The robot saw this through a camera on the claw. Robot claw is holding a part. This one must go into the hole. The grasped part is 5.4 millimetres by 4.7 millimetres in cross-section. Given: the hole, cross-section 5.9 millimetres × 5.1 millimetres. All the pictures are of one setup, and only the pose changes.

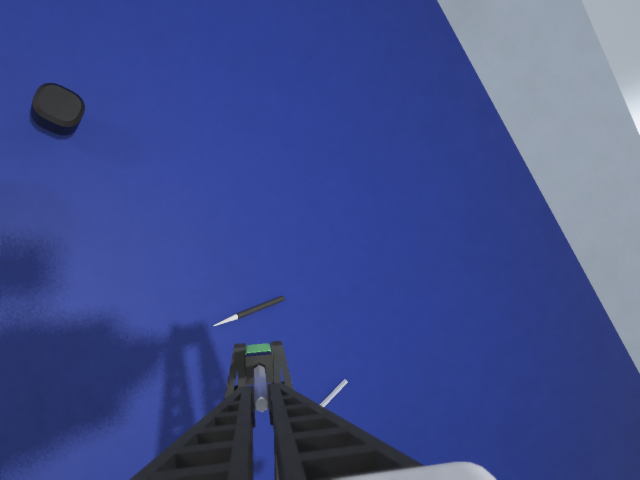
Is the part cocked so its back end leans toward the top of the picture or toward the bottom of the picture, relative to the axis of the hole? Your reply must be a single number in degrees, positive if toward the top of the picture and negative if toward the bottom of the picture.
0
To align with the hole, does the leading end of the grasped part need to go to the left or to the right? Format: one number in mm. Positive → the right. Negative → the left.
0.0
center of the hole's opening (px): (259, 369)
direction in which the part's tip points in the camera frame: [-0.15, 0.02, 0.99]

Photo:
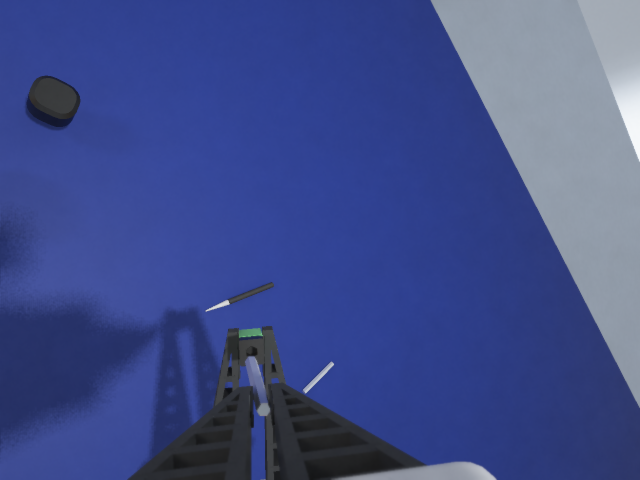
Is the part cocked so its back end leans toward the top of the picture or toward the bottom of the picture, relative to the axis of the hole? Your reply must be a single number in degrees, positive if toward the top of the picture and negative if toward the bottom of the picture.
-6
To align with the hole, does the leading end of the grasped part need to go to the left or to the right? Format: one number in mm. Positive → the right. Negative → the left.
0.9
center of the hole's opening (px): (251, 352)
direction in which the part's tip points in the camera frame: [-0.25, -0.11, 0.96]

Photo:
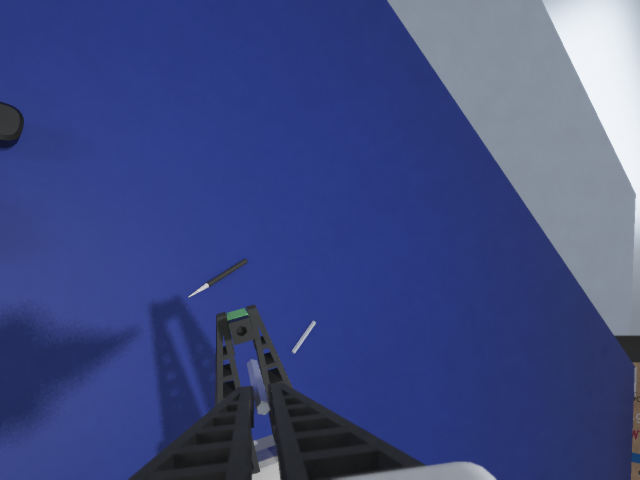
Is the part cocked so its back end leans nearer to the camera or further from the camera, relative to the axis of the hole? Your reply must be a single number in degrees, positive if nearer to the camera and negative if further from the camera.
1
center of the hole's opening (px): (241, 331)
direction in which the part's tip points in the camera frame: [-0.23, -0.07, 0.97]
